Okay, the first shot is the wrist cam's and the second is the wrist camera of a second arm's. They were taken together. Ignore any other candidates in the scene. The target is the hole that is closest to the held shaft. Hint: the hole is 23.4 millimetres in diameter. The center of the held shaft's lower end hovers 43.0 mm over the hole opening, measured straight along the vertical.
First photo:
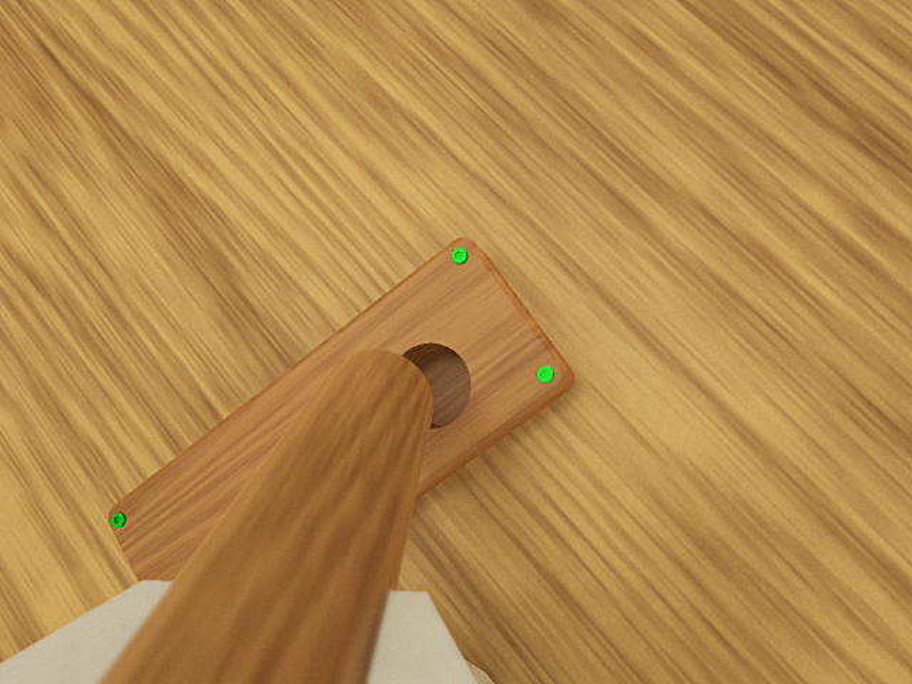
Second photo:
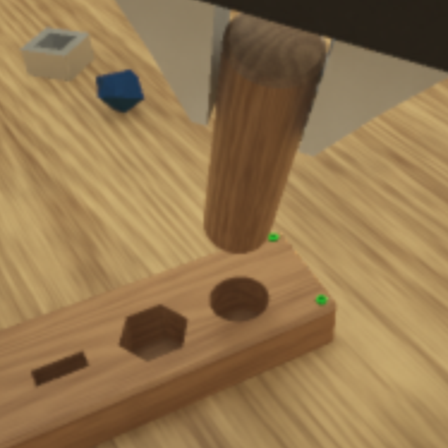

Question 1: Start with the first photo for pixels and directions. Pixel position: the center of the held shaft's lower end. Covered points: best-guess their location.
(378, 401)

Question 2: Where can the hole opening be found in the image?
(429, 385)

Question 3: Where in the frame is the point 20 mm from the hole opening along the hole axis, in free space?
(405, 383)

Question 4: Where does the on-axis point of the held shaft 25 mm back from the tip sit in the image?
(355, 451)

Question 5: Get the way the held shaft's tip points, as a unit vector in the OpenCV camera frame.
[0.03, -0.26, 0.97]

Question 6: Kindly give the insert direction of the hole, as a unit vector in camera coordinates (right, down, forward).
[0.24, 0.10, 0.97]

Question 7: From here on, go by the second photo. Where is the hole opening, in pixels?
(239, 298)

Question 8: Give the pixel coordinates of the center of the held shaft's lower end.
(237, 224)

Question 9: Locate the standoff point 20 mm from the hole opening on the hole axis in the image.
(236, 262)

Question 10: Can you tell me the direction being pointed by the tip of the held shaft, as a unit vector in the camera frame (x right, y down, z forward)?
[-0.14, 0.44, 0.89]

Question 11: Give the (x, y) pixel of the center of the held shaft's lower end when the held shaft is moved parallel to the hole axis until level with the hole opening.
(242, 308)

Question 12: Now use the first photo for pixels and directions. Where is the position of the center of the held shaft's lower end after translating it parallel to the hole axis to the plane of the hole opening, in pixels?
(436, 402)

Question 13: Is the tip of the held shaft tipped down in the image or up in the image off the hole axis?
Up

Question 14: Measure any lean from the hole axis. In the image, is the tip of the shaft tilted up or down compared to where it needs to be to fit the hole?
up

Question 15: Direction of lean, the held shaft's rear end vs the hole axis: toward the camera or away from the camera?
Toward

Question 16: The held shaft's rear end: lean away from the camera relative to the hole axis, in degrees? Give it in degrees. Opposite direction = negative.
-14

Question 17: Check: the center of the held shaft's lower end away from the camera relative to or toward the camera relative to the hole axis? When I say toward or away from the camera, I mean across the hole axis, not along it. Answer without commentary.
Toward
